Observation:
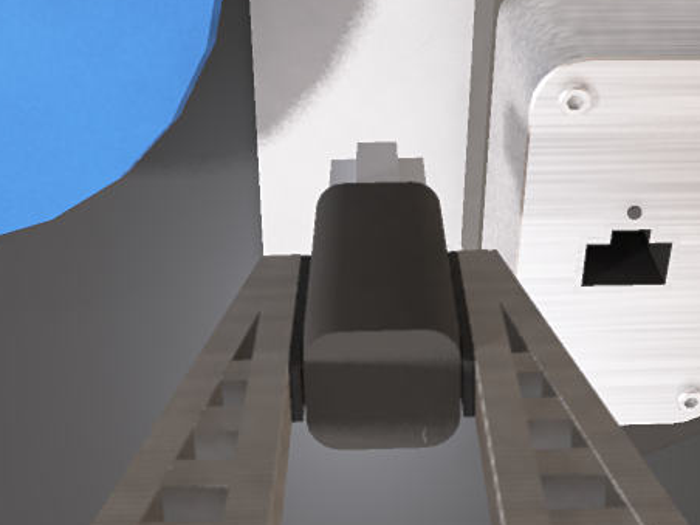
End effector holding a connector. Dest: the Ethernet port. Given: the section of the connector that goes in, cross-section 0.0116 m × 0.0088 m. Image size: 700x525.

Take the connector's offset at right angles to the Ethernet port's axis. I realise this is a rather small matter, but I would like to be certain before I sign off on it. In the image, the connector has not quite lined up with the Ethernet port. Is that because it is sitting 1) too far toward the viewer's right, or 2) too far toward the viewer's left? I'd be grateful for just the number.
2
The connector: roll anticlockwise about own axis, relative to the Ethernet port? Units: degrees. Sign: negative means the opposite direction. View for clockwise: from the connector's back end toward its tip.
2
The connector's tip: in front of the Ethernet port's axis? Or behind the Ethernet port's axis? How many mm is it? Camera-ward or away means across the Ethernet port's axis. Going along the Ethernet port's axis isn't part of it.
In front, 25 mm
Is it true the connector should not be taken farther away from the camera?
No
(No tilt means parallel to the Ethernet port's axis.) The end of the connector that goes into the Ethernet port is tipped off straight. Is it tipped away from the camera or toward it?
away
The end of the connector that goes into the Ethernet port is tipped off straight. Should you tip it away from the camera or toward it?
toward
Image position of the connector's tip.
(377, 181)
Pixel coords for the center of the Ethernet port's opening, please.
(626, 264)
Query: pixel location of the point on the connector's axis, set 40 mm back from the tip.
(381, 340)
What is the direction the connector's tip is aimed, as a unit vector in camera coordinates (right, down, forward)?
[-0.04, -0.42, 0.91]
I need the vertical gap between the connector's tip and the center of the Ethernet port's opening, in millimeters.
4 mm
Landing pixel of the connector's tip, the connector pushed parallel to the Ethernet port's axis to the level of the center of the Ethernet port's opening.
(376, 168)
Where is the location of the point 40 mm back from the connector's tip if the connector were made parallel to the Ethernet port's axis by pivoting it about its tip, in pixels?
(395, 384)
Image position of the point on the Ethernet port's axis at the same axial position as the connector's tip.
(632, 279)
